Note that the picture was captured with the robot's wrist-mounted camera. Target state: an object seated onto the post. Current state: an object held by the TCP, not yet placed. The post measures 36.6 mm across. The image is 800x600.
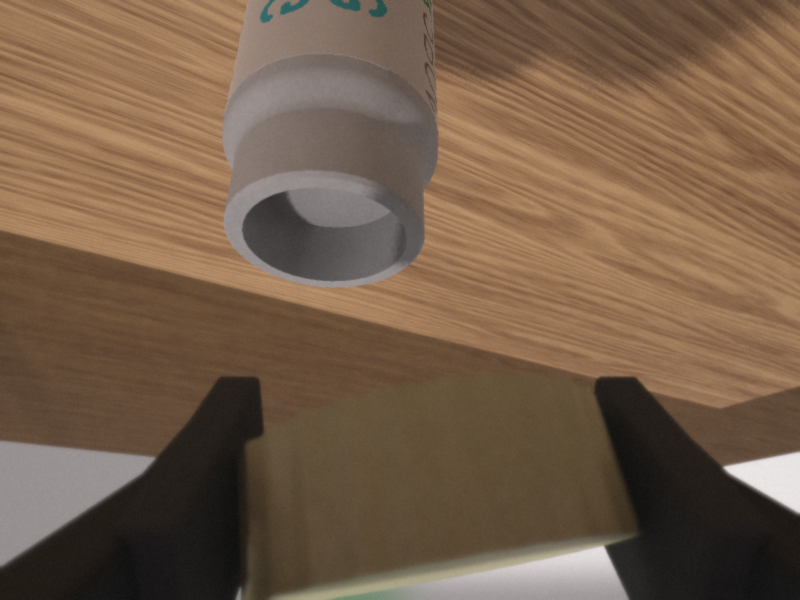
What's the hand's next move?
Tilt the object's rear end 9° left, pivoting on its leading end. Shift the object 14.8 mm left and 18.4 mm away from the camera. Then push it straight on.

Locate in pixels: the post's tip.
x=325, y=240

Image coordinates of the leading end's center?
x=419, y=441

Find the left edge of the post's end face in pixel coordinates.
x=229, y=236

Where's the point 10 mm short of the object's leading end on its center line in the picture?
x=435, y=528

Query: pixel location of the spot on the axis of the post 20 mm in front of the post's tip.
x=318, y=339

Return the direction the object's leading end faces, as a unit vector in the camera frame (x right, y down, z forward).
[-0.16, -0.87, 0.48]

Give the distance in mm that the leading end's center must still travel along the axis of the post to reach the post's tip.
41.5 mm

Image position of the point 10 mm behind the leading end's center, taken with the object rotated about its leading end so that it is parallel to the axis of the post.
x=420, y=529

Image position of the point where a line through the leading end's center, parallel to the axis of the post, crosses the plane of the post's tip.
x=415, y=178
